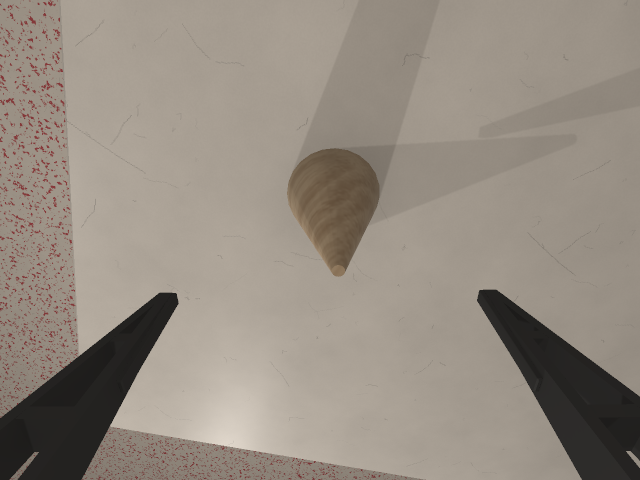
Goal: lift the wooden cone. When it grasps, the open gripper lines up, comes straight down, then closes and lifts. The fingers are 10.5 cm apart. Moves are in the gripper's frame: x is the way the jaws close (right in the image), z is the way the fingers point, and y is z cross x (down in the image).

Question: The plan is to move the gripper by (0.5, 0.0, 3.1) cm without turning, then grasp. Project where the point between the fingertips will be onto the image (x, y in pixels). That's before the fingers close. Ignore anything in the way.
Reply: (337, 252)

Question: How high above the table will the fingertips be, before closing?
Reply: 7.0 cm

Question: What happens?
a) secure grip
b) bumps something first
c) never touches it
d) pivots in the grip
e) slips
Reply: a

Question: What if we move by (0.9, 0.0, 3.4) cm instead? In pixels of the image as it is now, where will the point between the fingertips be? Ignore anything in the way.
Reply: (347, 249)

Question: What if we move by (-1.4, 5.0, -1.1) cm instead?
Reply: (291, 420)
